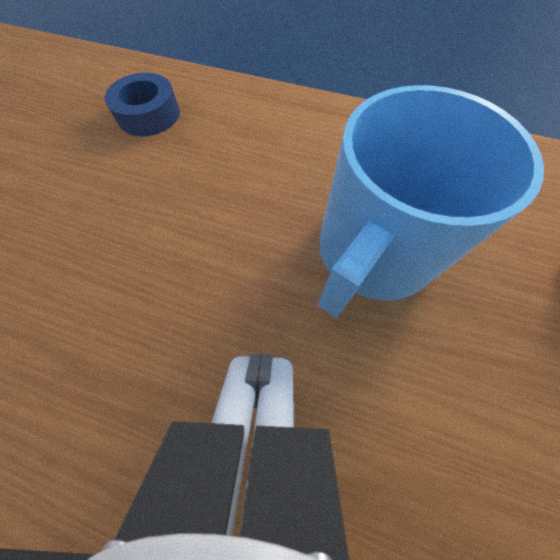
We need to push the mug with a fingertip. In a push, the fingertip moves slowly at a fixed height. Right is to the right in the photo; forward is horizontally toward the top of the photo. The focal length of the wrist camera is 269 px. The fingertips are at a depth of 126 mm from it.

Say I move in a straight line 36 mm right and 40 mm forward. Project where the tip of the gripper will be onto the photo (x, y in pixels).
(332, 286)

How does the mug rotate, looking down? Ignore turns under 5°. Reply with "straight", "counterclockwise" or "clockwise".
straight

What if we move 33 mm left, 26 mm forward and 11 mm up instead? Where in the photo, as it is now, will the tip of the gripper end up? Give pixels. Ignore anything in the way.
(190, 307)

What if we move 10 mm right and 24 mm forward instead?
(282, 316)
